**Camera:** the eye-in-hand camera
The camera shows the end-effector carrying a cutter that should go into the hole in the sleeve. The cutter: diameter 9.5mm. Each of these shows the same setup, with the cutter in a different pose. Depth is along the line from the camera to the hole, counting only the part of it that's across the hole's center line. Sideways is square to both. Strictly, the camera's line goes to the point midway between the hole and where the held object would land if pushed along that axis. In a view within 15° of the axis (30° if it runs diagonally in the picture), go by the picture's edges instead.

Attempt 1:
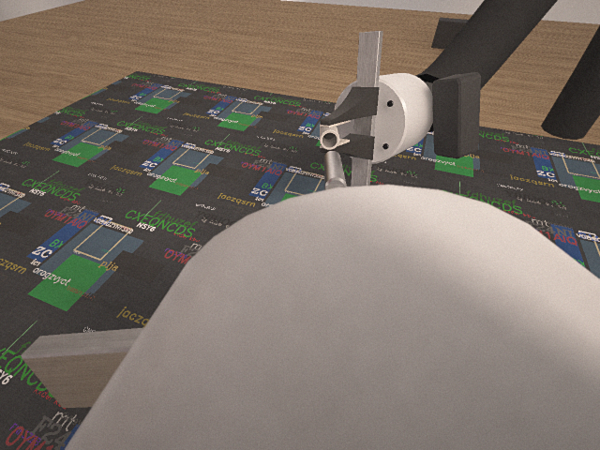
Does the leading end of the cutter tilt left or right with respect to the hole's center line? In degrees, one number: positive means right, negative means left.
0
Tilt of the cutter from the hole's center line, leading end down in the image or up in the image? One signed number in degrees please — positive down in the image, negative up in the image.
0
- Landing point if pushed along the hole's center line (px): [329, 140]
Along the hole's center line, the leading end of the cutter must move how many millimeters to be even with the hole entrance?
Unclear when looking along the axis: probably 33 to 57 mm. A side view would help.

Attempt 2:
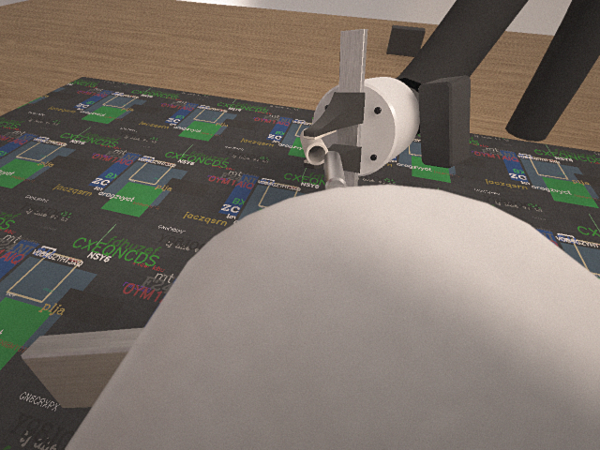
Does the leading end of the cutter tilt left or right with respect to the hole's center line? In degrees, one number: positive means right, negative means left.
6
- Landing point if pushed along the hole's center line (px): [329, 153]
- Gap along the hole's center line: 11.0 mm

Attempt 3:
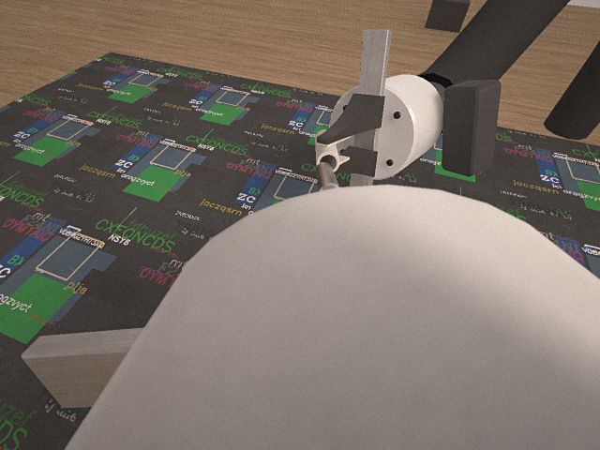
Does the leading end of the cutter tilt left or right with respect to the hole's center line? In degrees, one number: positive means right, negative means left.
-2
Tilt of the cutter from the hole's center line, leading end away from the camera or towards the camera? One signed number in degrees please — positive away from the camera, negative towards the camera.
8
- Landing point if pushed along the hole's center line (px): [323, 166]
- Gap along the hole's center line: 5.9 mm

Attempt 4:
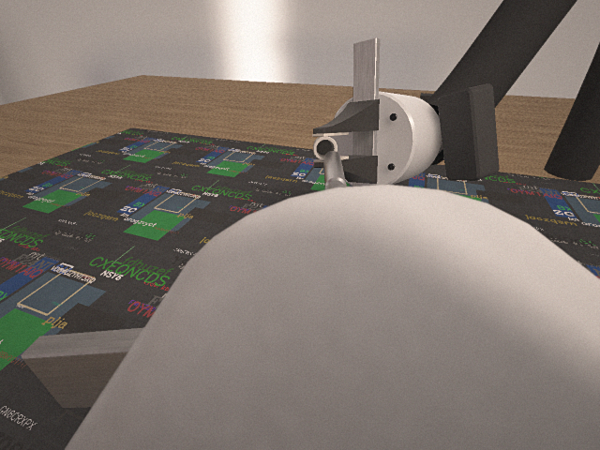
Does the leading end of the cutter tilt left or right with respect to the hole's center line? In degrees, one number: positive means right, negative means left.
1
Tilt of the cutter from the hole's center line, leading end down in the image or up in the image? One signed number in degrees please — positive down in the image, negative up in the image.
-12
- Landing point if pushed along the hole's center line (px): [331, 158]
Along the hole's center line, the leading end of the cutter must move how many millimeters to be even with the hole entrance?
Unclear when looking along the axis: probably 0 to 11 mm. A side view would help.

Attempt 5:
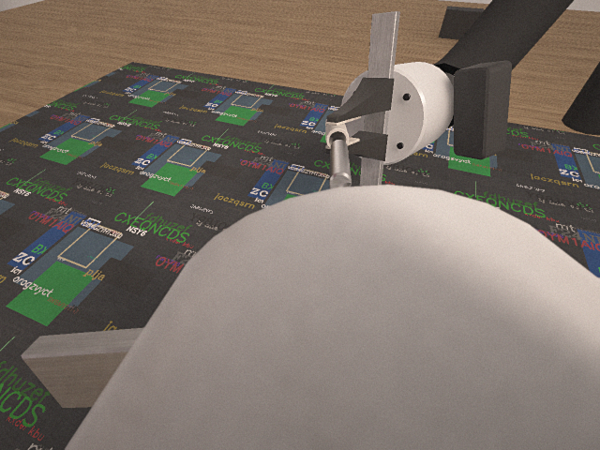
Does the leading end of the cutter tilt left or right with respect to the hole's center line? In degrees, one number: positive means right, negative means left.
1
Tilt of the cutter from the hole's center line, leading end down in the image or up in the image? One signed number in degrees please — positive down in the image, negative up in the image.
-4
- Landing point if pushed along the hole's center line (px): [337, 140]
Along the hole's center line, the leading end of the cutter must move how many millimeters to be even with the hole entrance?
Unclear when looking along the axis: probably 5 to 25 mm. A side view would help.

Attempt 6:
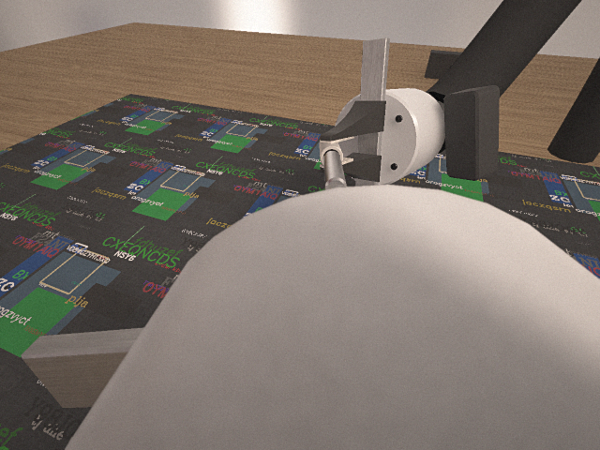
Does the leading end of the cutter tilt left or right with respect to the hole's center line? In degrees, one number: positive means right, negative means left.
0
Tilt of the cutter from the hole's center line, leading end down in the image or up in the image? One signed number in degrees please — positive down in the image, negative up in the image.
-4
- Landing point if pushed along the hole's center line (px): [331, 155]
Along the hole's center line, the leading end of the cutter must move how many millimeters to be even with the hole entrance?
Unclear when looking along the axis: probably 0 to 18 mm. A side view would help.

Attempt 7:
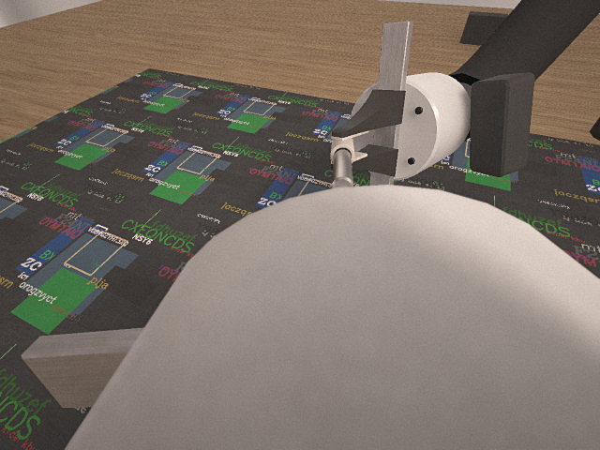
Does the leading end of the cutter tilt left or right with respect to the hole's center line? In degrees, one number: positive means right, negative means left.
0
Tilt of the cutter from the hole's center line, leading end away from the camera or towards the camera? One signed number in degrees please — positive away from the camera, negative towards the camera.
0
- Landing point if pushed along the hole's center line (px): [342, 156]
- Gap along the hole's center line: 1.8 mm

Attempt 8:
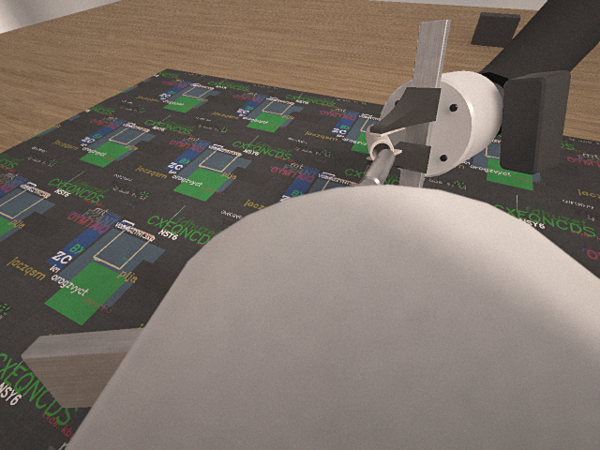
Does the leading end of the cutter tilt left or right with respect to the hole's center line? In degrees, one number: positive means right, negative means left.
13
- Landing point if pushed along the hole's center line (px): [384, 151]
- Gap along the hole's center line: 12.3 mm
